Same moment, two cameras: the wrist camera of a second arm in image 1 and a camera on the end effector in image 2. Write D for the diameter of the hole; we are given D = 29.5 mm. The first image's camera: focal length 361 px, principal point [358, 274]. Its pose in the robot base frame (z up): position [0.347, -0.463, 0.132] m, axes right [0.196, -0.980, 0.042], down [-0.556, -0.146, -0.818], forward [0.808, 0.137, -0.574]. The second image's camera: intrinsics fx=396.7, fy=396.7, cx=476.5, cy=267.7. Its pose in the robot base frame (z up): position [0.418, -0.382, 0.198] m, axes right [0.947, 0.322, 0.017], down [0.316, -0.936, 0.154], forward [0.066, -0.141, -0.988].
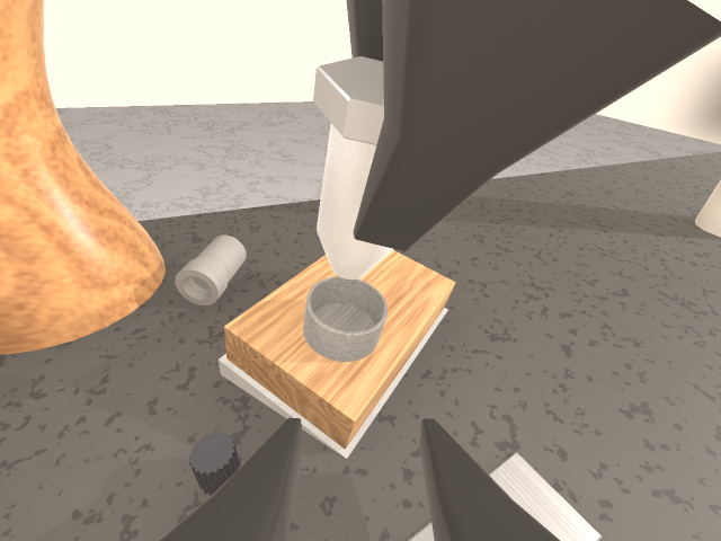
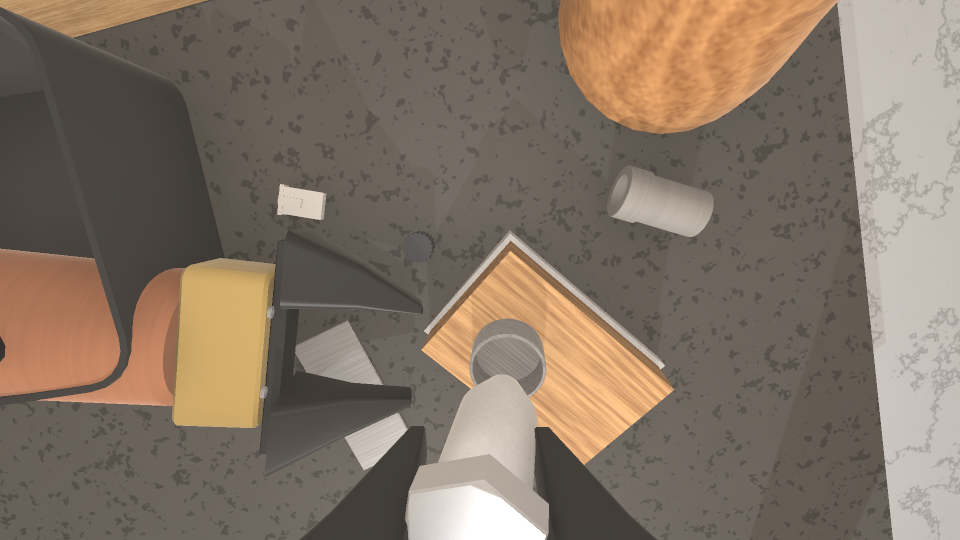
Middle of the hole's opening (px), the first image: [347, 302]
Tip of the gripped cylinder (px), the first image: [348, 265]
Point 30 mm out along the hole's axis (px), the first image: [361, 240]
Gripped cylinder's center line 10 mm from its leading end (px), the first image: [354, 244]
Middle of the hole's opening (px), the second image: [507, 369]
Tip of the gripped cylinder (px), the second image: [503, 390]
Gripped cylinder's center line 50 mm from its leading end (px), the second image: [478, 503]
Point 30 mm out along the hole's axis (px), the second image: [506, 414]
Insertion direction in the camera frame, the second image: [0.09, -0.27, 0.96]
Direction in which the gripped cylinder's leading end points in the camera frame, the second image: [0.19, -0.27, 0.94]
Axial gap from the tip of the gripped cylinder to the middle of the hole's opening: 19.6 mm
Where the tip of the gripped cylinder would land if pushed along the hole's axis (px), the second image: [504, 363]
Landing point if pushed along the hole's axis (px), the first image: [340, 304]

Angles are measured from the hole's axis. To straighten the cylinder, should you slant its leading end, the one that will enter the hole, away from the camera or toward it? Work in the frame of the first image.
toward

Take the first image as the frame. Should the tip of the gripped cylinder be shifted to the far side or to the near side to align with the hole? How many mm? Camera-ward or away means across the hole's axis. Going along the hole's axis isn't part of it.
Far side, 1.9 mm

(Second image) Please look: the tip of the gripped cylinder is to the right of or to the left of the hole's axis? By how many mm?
Left, 1.3 mm

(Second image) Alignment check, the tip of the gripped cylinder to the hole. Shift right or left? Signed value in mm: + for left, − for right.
-1.3

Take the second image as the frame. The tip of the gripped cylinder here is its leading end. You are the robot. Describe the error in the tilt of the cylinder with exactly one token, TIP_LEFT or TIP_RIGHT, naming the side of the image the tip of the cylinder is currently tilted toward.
TIP_RIGHT

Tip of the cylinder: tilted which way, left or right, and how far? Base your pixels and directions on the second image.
6° to the right
